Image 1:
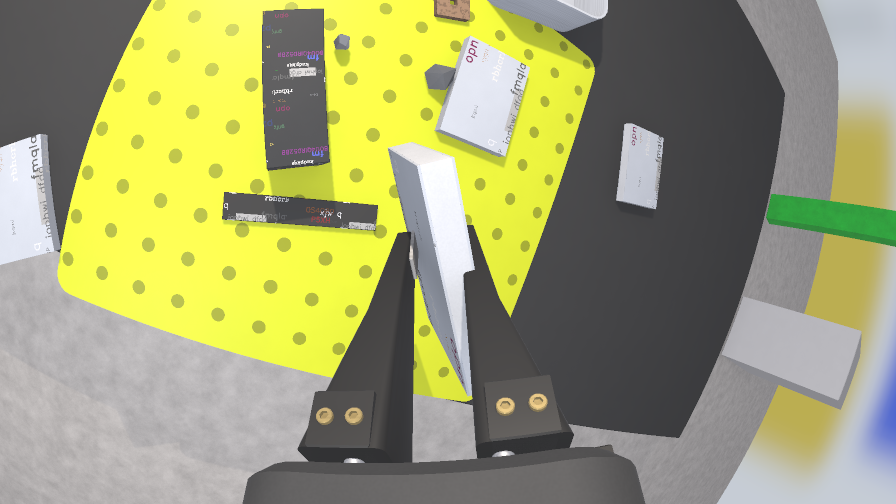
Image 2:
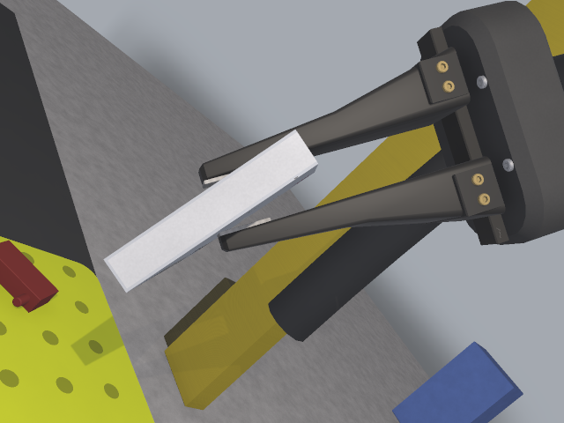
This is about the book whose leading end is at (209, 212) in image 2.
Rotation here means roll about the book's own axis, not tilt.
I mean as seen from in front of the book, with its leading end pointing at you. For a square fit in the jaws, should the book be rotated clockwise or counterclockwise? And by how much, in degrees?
clockwise, 17°
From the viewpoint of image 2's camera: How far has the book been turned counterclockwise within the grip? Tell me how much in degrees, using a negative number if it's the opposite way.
17
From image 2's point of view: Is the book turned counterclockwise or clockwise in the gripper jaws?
counterclockwise
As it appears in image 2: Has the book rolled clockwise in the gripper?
no
